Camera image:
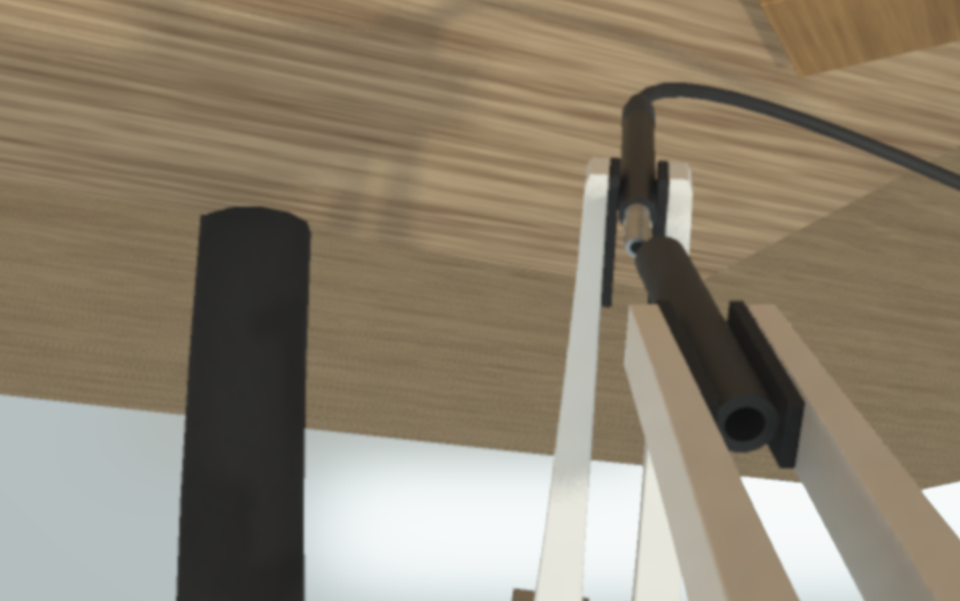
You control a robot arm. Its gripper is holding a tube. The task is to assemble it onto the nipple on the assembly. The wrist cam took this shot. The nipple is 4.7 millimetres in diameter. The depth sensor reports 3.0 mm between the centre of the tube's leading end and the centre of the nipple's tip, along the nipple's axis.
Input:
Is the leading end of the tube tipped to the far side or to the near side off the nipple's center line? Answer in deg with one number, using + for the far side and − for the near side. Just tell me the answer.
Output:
0
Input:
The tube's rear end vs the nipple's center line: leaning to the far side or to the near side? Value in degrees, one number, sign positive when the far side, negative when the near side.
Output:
0
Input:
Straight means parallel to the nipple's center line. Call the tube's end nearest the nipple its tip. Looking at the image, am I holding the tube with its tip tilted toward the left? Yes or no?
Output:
Yes
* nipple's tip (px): (637, 247)
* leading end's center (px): (660, 258)
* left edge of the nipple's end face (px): (625, 247)
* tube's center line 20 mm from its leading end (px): (691, 318)
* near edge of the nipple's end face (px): (636, 237)
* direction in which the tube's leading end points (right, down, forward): [0.01, -0.36, 0.93]
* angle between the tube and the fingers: 0°
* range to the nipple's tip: 19.9 cm
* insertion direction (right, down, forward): [0.21, -0.37, 0.90]
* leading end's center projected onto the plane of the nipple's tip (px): (660, 250)
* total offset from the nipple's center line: 4 mm
